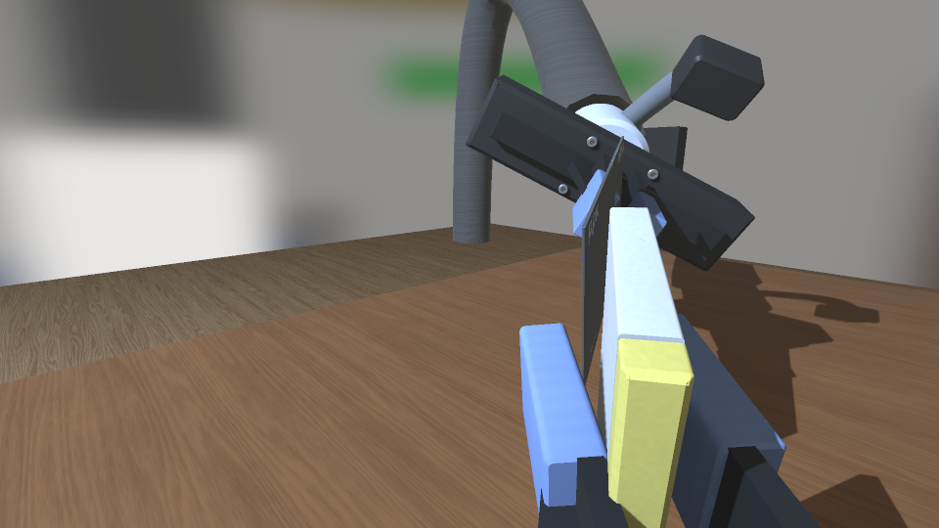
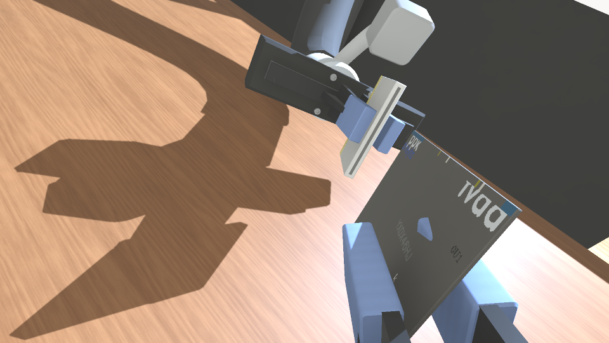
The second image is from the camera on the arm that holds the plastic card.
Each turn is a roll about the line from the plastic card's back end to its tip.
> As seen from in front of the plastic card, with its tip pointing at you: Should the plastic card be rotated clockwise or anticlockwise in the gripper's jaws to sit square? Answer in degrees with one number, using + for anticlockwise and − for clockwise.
-31.9
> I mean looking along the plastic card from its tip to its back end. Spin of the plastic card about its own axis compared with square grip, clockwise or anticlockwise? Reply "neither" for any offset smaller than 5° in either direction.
anticlockwise
